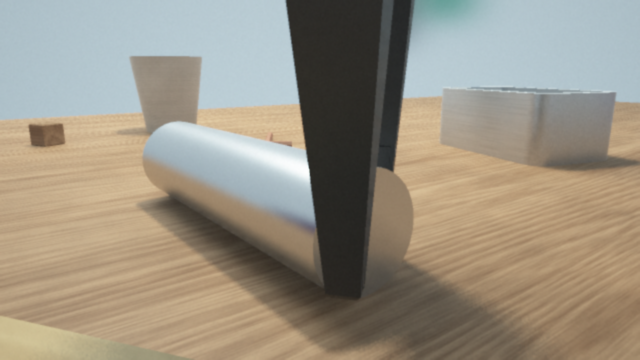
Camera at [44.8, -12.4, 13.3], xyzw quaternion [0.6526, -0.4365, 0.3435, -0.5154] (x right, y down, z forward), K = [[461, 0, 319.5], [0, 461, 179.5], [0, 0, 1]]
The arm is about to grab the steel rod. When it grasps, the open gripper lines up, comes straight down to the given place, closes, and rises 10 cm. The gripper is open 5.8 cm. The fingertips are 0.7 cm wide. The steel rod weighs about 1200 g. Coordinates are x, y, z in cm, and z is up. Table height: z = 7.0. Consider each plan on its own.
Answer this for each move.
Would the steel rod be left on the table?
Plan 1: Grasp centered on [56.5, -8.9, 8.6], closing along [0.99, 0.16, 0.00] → Yes
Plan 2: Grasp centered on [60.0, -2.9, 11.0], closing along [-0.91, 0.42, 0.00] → Yes
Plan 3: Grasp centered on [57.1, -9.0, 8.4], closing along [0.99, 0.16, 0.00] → Yes
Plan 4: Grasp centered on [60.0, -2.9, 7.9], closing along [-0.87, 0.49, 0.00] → No
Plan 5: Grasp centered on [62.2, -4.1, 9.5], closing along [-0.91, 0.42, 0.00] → Yes
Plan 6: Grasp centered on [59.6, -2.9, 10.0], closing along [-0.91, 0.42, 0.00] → Yes
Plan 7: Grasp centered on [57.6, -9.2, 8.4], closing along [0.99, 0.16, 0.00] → Yes
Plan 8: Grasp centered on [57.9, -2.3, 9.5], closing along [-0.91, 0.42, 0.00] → Yes
